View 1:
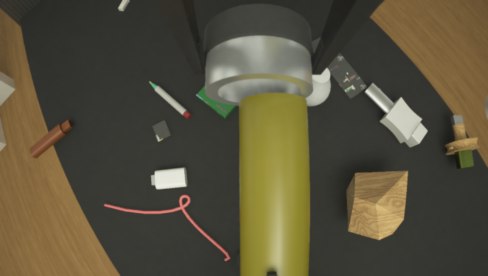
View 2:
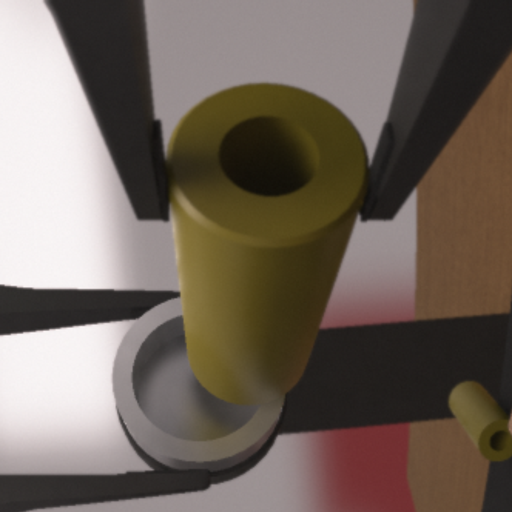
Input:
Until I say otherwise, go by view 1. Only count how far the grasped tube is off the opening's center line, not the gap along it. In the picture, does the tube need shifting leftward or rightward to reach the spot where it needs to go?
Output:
It needs shifting leftward.
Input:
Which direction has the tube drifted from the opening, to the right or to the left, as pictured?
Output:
It has drifted to the right.
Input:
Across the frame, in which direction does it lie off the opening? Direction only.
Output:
right
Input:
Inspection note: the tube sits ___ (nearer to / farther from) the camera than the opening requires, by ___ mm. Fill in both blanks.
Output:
Farther from, 16 mm
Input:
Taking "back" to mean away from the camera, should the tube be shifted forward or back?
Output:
forward
